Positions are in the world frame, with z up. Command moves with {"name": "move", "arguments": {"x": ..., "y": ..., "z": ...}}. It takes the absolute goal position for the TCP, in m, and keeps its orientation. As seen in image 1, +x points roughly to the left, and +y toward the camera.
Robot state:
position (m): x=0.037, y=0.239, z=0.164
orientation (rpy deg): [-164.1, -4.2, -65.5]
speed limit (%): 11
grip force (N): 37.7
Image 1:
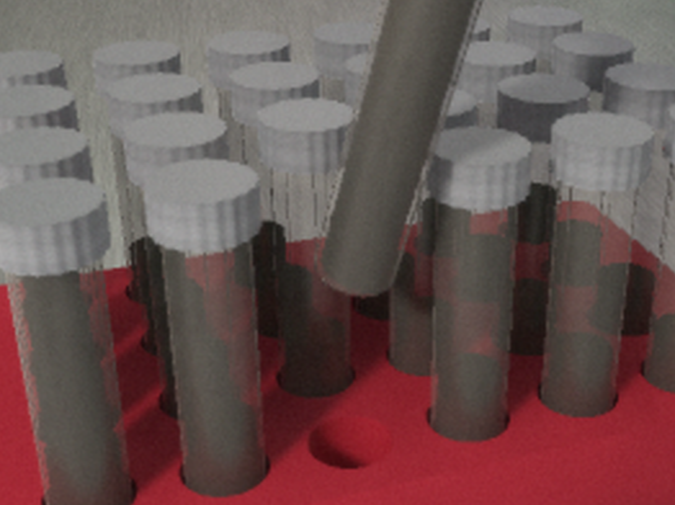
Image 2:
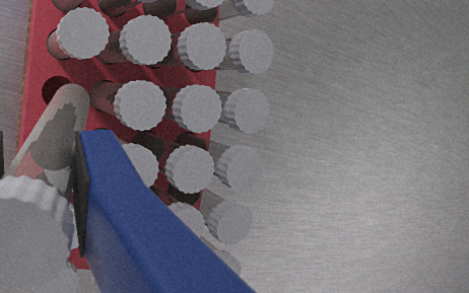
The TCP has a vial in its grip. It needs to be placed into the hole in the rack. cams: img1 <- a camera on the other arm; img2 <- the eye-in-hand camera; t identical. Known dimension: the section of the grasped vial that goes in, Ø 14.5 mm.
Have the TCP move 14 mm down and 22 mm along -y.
{"name": "move", "arguments": {"x": 0.037, "y": 0.217, "z": 0.150}}
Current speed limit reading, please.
11%
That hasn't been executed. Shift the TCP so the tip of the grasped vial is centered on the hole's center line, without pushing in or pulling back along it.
{"name": "move", "arguments": {"x": 0.038, "y": 0.241, "z": 0.164}}
